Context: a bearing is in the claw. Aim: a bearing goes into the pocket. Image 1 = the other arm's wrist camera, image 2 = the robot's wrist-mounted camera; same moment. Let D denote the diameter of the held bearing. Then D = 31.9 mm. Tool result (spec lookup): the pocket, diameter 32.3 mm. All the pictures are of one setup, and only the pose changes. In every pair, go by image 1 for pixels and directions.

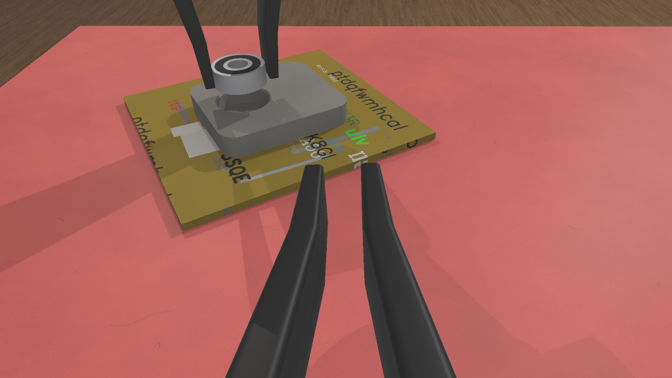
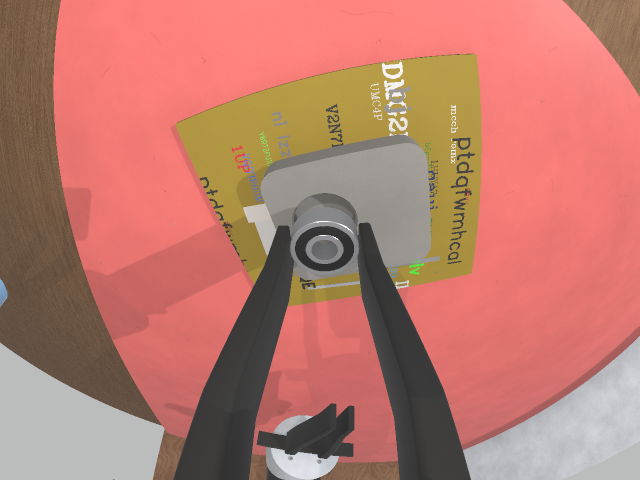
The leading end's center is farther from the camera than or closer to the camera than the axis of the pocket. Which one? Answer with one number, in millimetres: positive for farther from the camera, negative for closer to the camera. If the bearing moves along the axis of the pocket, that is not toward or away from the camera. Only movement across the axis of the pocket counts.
0.0
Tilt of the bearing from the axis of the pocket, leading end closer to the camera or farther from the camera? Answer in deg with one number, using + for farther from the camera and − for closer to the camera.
0
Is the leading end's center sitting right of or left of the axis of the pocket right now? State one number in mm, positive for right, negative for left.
0.0
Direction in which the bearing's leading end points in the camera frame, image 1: [0.01, 0.77, 0.64]

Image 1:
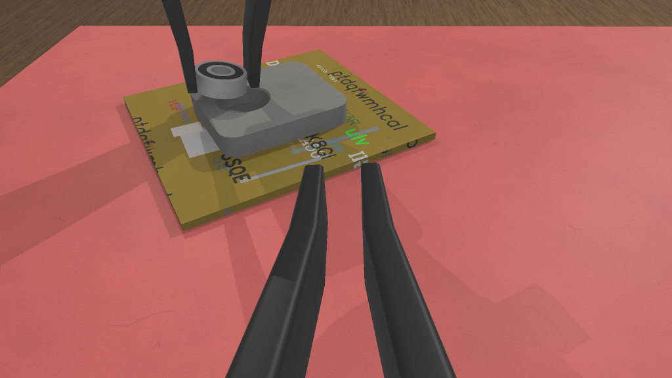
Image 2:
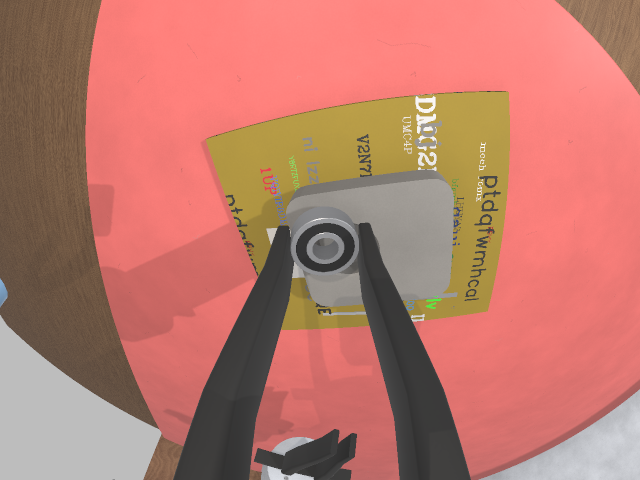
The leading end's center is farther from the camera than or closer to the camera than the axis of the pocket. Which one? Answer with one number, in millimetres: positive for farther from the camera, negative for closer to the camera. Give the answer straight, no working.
10.5
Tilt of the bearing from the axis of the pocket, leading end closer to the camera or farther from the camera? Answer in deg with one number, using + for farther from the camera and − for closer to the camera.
-2
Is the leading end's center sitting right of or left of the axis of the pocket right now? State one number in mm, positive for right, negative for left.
-12.6
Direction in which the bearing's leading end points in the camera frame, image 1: [-0.17, 0.80, 0.57]

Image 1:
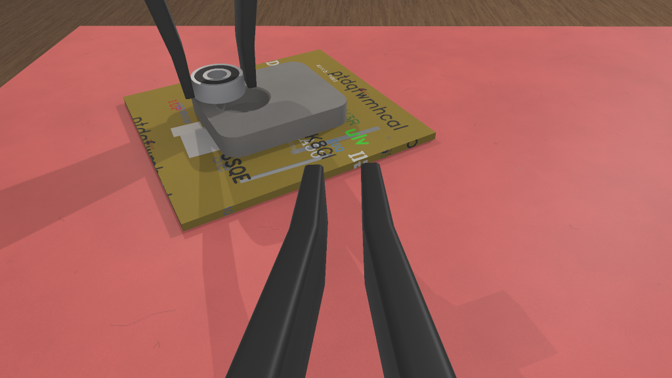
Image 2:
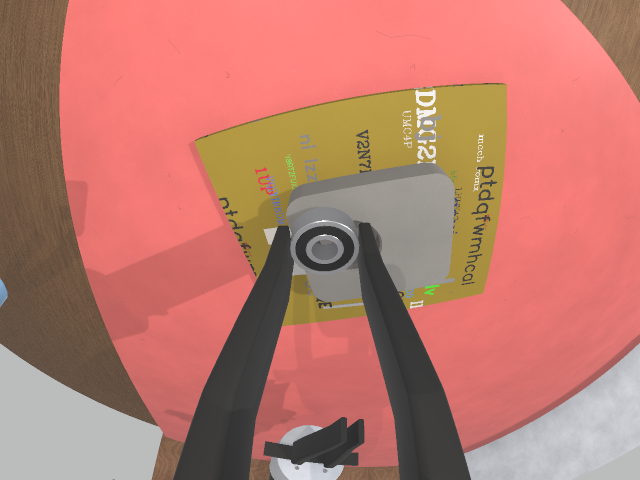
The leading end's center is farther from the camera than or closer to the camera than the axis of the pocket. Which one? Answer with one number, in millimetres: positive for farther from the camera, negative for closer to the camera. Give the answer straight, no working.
9.2
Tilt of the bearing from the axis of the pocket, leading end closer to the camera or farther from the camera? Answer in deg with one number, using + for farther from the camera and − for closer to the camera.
0
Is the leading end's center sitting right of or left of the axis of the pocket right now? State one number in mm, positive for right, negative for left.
-13.5
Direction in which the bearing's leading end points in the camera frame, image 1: [-0.02, 0.77, 0.63]

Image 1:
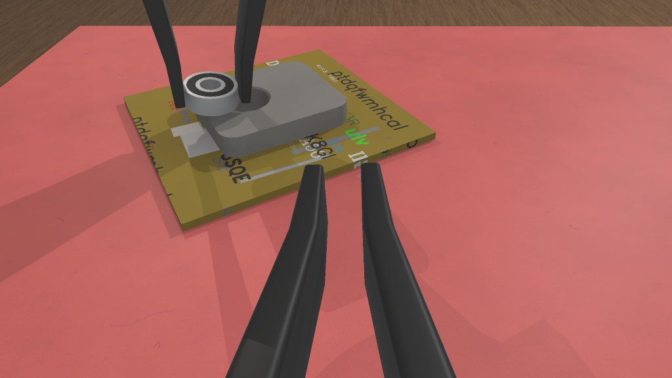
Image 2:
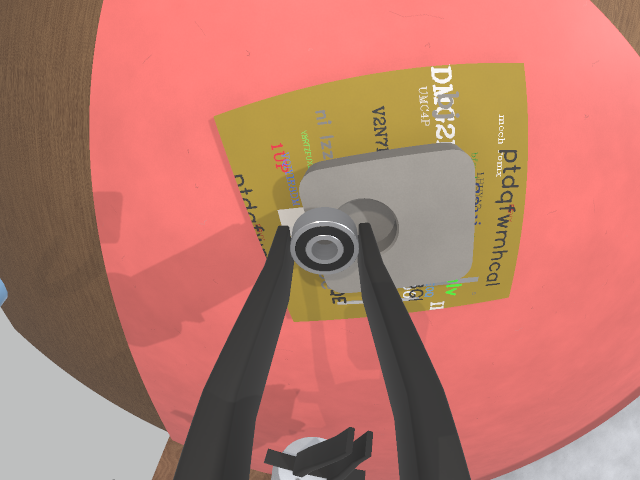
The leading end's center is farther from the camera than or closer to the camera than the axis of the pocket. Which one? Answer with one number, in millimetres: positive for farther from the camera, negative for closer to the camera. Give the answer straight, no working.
-3.0
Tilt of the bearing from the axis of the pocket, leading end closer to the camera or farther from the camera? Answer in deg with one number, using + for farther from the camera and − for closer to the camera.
5
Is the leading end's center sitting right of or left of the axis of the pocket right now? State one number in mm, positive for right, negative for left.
-19.1
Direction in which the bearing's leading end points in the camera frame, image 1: [-0.12, 0.73, 0.67]

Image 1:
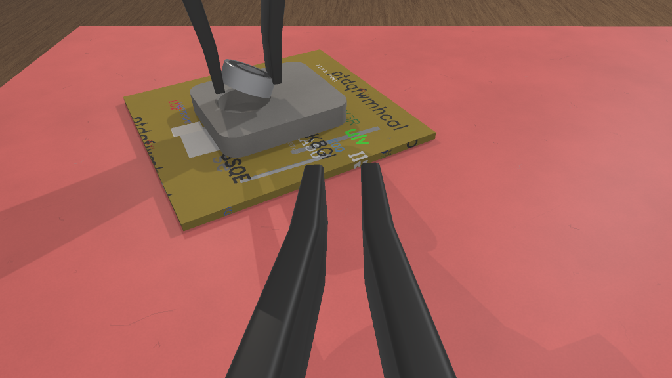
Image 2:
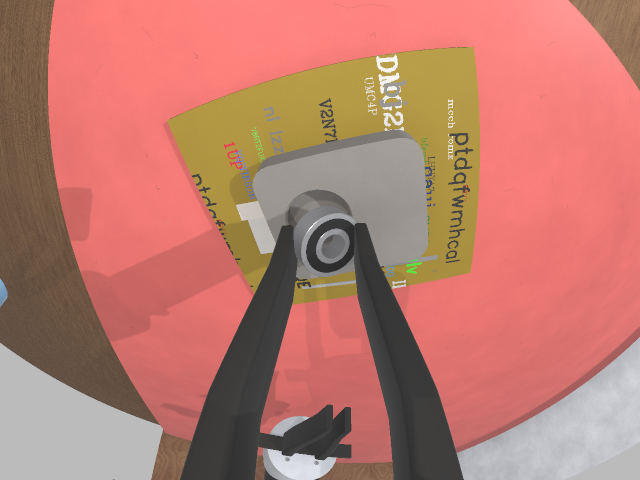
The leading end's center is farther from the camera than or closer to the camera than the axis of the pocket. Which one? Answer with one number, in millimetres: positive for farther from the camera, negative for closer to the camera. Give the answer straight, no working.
-4.0
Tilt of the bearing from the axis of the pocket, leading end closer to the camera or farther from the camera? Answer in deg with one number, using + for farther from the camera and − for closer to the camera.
-15
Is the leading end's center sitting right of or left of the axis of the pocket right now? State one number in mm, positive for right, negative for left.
2.2
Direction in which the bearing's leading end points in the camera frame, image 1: [-0.36, 0.88, 0.32]
